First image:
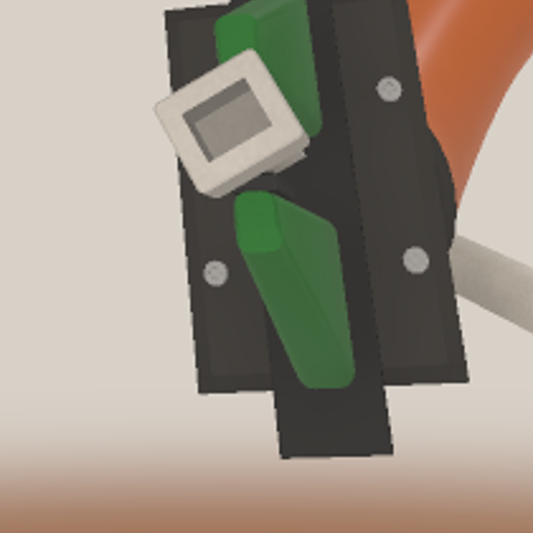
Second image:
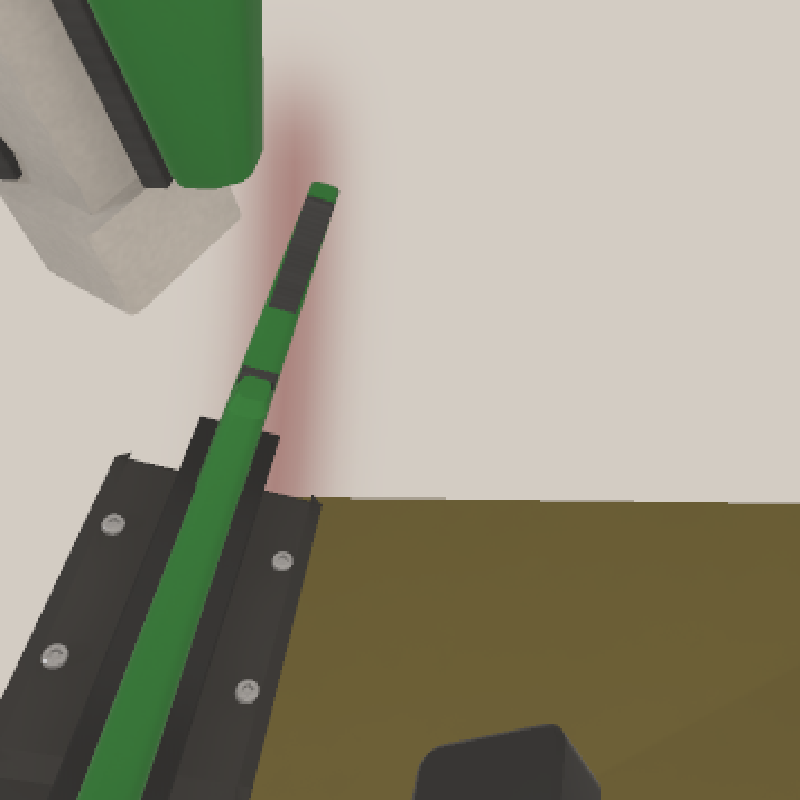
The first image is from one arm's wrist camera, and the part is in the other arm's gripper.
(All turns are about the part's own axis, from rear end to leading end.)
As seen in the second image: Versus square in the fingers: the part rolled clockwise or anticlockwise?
clockwise

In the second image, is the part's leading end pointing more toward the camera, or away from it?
away

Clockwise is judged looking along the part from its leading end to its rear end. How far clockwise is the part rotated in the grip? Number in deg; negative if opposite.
-25
